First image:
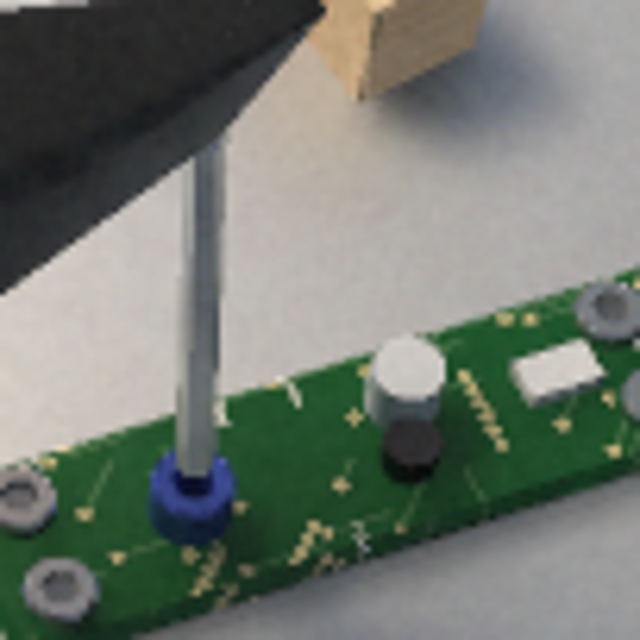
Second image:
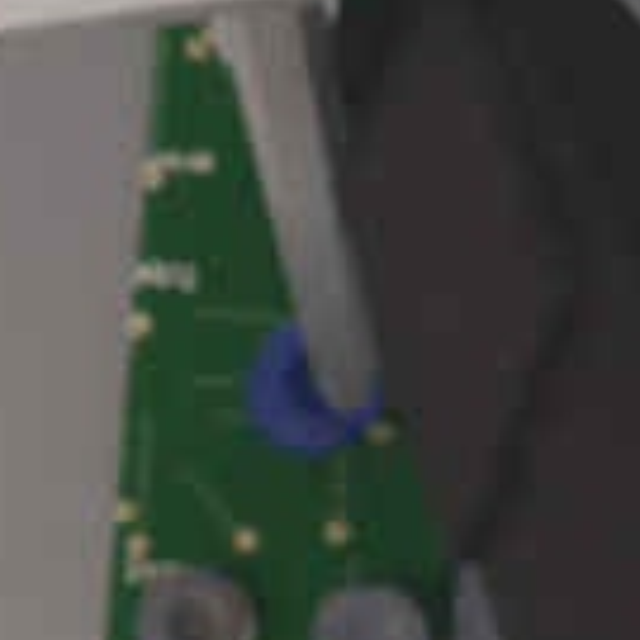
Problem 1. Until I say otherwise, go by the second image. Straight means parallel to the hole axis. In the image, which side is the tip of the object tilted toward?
Right
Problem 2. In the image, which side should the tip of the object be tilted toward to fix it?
Left
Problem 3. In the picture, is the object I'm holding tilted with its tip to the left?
No
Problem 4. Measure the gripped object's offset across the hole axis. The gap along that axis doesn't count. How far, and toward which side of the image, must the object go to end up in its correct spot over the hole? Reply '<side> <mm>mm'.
left 1.0mm
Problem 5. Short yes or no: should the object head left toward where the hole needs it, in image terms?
Yes
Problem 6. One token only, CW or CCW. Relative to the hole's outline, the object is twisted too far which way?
CCW
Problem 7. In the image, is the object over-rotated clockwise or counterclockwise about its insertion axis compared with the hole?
counterclockwise
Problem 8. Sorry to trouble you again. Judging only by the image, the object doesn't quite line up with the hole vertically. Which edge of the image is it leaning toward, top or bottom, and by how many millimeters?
Bottom, 1.0 mm
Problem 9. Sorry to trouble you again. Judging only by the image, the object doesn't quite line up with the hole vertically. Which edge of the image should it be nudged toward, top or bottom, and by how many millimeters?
Top, 1.0 mm
